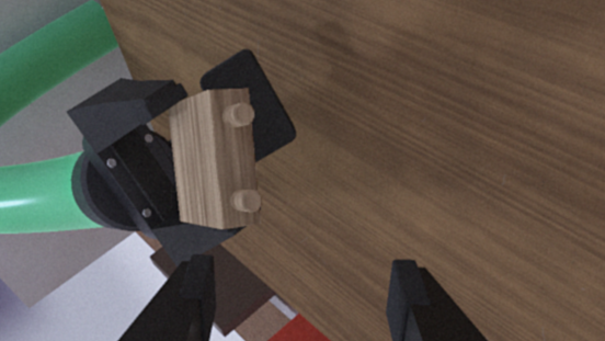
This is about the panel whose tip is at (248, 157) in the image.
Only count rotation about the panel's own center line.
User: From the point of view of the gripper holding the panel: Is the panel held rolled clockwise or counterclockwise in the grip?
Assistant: Counterclockwise
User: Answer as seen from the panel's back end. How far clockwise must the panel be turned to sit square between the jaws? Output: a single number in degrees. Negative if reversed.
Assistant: 28
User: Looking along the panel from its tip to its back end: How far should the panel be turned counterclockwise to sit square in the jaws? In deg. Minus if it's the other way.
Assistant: 28
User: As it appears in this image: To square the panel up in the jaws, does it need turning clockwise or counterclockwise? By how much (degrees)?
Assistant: Counterclockwise, 28°
